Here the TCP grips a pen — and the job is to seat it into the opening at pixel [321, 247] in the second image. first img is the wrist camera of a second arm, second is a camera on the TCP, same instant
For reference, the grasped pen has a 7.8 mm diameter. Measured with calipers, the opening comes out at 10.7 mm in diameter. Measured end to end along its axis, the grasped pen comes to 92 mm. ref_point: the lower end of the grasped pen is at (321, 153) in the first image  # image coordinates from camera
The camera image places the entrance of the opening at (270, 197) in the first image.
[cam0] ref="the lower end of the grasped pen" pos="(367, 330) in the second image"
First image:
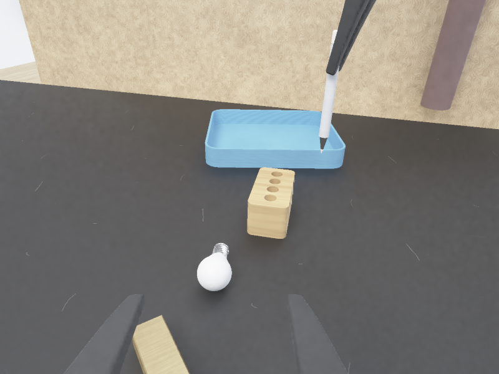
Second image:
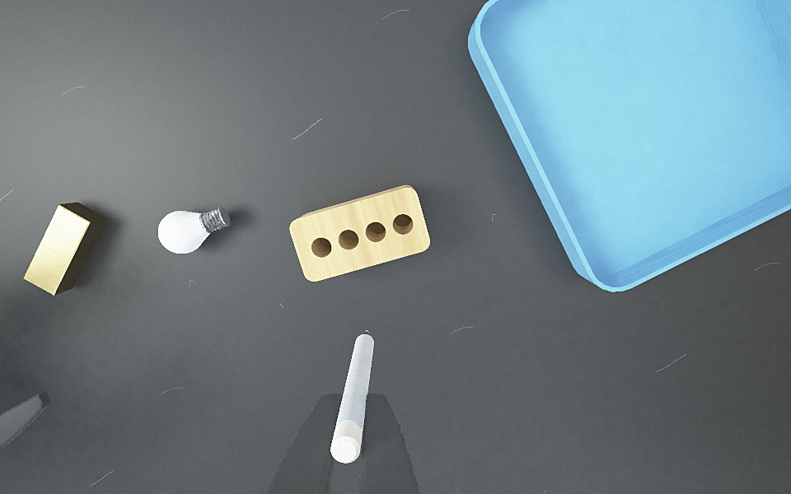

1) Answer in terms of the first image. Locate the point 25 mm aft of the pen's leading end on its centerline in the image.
(325, 123)
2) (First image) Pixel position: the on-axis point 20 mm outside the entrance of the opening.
(271, 177)
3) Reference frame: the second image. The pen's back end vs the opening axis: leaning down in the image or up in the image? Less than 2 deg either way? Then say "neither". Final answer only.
neither
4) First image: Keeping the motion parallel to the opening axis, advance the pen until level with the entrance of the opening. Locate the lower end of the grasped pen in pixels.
(315, 193)
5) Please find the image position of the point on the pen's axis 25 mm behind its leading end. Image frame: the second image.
(363, 352)
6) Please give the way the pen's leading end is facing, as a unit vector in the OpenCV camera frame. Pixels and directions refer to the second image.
[0.00, -0.17, 0.98]
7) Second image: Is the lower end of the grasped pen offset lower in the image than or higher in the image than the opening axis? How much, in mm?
Lower, 31.5 mm
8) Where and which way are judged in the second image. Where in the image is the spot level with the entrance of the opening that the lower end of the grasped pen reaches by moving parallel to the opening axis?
(371, 305)
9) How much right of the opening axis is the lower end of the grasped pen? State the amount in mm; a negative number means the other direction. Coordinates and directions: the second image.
25.9
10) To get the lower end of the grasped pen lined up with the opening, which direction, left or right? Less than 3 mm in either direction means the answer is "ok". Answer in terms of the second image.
Left
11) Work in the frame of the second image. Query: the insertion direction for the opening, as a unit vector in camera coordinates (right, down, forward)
[0.00, -0.17, 0.98]
